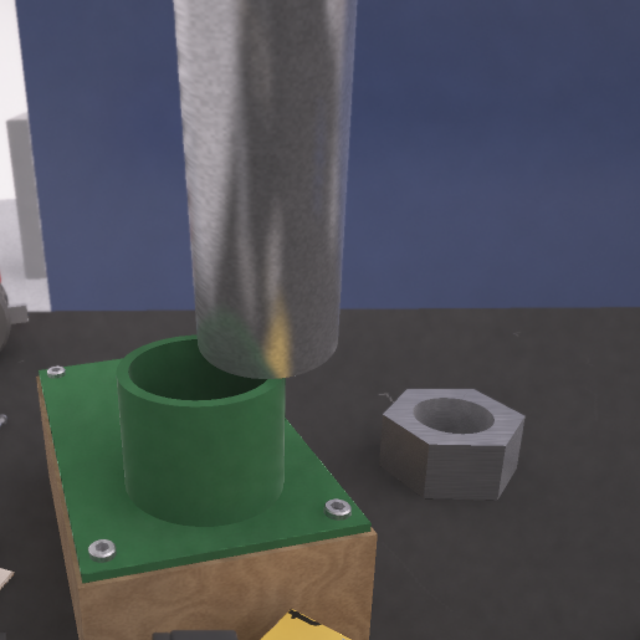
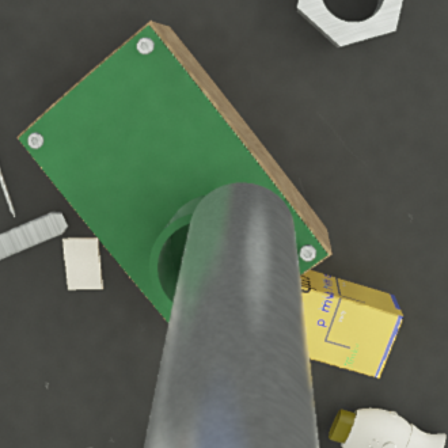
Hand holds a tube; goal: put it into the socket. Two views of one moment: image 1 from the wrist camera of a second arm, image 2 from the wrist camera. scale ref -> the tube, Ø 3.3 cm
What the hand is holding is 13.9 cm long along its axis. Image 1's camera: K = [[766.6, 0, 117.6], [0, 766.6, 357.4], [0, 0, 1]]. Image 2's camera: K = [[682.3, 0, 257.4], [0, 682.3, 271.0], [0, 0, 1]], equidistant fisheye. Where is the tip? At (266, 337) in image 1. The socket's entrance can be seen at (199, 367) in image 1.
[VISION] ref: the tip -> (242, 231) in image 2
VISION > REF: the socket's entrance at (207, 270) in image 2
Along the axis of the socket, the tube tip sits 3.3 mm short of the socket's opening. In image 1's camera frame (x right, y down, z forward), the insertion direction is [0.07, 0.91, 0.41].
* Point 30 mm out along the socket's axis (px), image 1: (195, 242)
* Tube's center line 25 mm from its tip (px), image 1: (265, 243)
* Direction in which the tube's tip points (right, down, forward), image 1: [0.12, 0.81, 0.57]
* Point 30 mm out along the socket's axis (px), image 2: (195, 301)
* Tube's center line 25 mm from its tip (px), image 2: (240, 268)
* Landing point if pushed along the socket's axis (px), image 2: (242, 229)
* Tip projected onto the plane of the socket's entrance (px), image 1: (266, 350)
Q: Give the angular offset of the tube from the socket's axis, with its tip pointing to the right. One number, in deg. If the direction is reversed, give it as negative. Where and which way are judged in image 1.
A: 1.2
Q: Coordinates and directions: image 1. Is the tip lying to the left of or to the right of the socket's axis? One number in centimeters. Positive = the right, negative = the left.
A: 1.6
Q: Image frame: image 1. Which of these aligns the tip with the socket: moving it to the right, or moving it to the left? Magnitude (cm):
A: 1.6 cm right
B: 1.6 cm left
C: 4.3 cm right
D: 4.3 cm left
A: B
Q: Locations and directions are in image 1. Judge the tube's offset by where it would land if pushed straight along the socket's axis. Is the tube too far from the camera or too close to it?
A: Too far from the camera, by 9 mm.
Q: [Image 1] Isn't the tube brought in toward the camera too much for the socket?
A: No
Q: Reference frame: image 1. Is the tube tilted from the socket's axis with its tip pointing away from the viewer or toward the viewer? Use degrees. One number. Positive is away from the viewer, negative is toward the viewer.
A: 11.0
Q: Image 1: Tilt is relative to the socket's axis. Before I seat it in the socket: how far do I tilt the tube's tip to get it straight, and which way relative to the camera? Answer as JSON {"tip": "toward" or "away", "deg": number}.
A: {"tip": "toward", "deg": 11.0}
